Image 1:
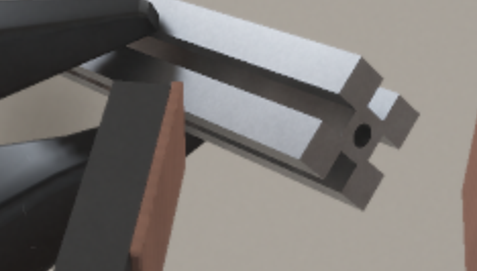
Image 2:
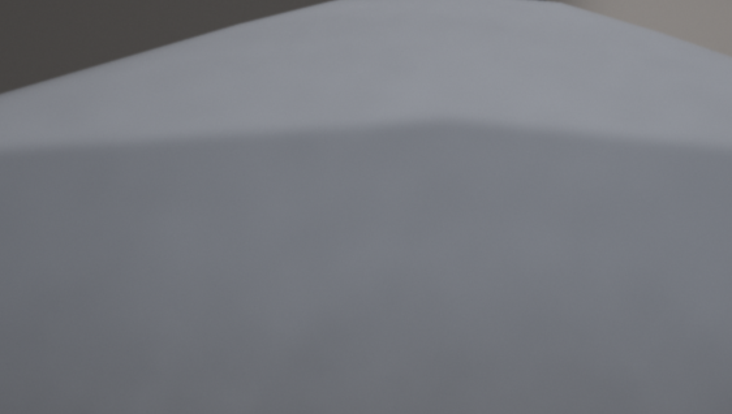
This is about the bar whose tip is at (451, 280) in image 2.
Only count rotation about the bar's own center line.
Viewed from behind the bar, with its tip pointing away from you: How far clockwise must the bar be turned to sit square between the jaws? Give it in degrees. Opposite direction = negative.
-15
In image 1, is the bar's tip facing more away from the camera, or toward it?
Toward
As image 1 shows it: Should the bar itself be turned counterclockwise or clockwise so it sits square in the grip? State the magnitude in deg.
Clockwise, 15°
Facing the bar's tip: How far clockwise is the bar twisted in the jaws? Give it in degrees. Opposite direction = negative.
-15
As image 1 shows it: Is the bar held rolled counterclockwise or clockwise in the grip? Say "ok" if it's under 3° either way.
Counterclockwise
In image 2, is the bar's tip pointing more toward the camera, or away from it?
Away
